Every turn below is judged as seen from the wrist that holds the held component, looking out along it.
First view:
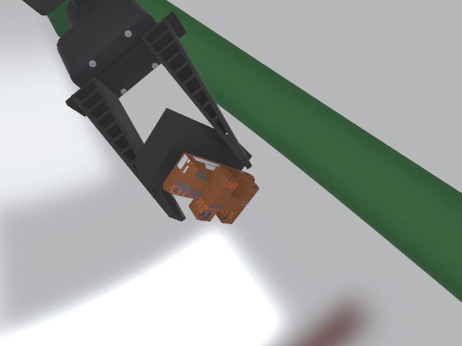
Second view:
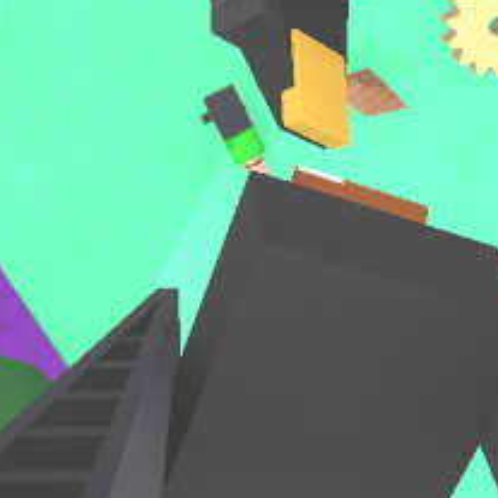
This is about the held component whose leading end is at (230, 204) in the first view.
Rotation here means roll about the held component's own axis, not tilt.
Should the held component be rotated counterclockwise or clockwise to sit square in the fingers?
counterclockwise
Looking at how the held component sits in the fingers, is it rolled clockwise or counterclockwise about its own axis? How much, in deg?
clockwise, 20 deg
